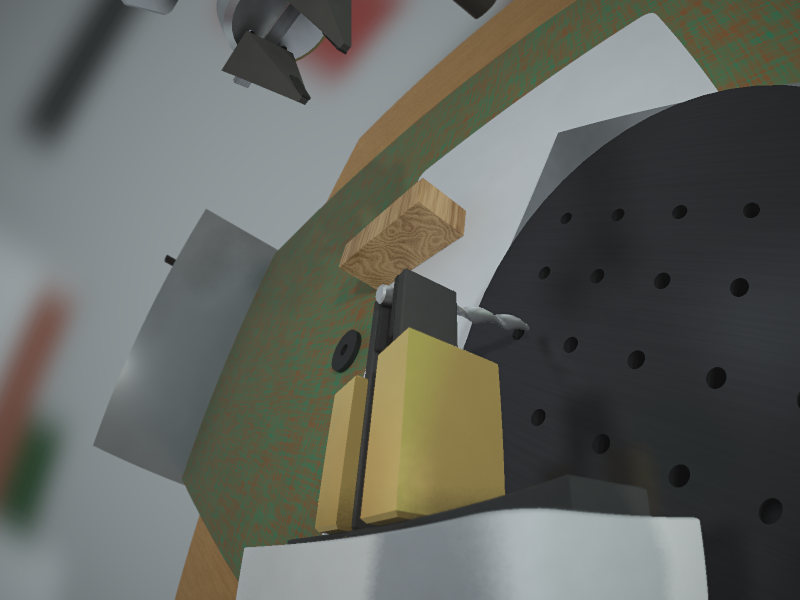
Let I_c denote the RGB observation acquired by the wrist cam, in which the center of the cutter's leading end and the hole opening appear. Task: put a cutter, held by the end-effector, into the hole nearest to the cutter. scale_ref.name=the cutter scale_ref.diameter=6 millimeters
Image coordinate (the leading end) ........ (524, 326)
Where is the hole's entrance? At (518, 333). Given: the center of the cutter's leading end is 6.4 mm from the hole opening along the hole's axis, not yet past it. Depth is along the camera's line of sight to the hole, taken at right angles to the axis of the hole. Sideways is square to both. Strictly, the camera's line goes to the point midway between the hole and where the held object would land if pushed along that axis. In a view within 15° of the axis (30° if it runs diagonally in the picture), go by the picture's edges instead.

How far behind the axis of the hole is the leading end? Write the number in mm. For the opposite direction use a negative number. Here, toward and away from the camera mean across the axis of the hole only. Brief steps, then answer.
Leading end at (524, 326), hole at (518, 333)
Gap along the axis ≈ 6.4 mm
Pushed straight in, it lands at (534, 333)
Its miss has a component of 13.3 px toward the viewer
Scale that way ≈ 1.7 px/mm
Offset = 13.3 / 1.7 = 7.8 mm
=> -7.8
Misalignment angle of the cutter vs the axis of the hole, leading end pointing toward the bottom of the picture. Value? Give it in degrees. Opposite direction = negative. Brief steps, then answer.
Leading end at (524, 326)
50 mm back along its center line: (411, 300)
If it were straight, that would be at (425, 257)
The difference has a component of 43.2 px toward the bottom of the picture
At about 3.21 px/mm, that's 43.2 / 3.21 = 13.5 mm
Its rear end leans asin(13.5 / 50) = 16° that way, so its leading end points toward the top of the picture
=> -16
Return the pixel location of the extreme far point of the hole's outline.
(514, 330)
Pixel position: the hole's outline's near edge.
(522, 336)
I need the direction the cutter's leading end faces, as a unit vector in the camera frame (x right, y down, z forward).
[0.87, 0.18, 0.47]
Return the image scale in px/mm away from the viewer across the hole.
1.6
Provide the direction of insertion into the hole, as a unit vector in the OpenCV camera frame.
[0.78, 0.45, 0.44]
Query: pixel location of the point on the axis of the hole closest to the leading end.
(508, 326)
